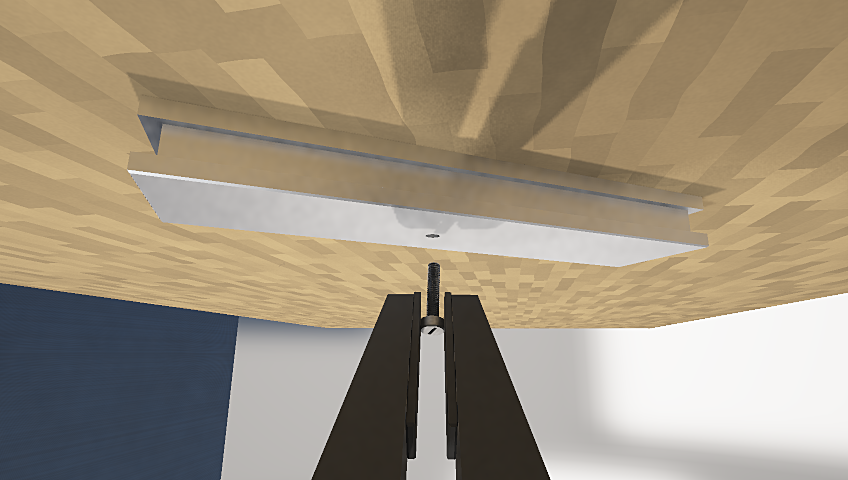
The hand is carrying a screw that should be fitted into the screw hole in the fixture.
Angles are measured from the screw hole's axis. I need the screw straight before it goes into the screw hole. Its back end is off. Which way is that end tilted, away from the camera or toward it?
Toward the camera.
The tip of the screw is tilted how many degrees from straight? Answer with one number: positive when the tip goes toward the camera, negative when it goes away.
-21°
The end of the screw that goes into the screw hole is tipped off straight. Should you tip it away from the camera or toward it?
toward
